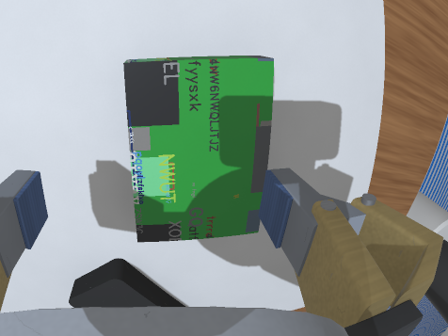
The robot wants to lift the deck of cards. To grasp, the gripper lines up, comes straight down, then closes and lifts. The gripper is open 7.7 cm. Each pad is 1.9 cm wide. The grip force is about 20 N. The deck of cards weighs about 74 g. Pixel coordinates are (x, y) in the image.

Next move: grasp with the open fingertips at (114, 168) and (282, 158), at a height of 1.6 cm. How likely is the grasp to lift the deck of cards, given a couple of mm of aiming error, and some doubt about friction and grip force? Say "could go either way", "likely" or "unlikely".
could go either way
